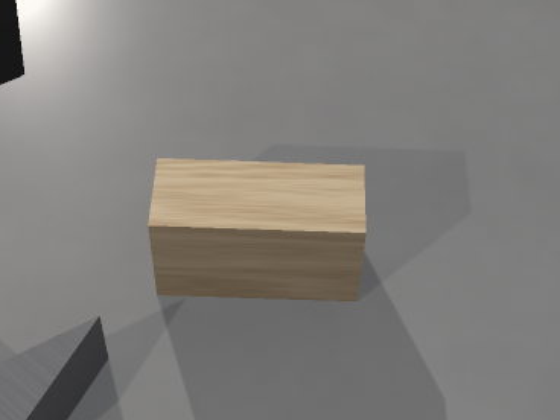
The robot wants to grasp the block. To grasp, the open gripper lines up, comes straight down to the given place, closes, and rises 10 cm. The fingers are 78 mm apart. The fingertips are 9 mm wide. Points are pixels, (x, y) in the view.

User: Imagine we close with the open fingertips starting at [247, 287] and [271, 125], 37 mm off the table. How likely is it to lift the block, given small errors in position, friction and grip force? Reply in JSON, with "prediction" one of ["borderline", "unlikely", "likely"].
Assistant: {"prediction": "likely"}
